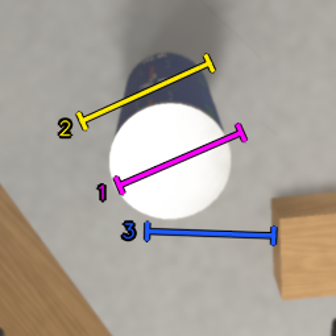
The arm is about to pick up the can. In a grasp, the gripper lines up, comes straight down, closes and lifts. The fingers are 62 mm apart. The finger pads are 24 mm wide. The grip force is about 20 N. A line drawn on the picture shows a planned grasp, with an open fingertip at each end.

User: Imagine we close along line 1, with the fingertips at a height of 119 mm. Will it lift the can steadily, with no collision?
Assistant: Yes.
